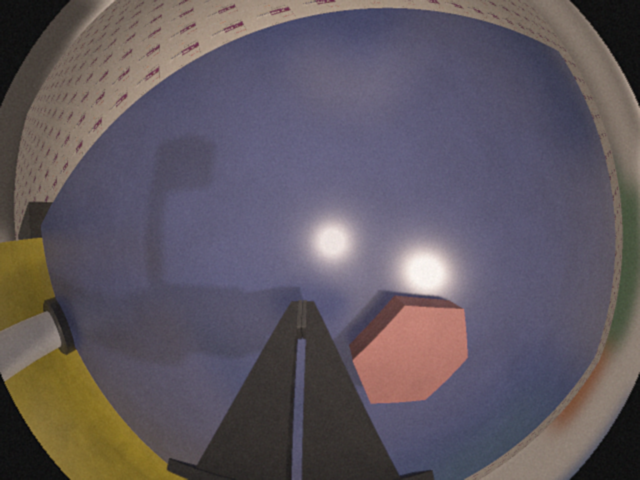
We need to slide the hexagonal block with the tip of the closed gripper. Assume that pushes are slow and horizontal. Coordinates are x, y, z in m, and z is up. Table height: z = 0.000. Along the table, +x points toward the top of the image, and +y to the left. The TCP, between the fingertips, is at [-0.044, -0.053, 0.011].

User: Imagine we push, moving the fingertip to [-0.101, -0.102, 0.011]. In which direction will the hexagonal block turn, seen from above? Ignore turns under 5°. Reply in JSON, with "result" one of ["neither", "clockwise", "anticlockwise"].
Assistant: {"result": "anticlockwise"}

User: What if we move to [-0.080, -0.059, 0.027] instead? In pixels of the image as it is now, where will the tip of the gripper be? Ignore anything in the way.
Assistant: [313, 373]

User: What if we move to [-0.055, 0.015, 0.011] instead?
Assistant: [199, 315]
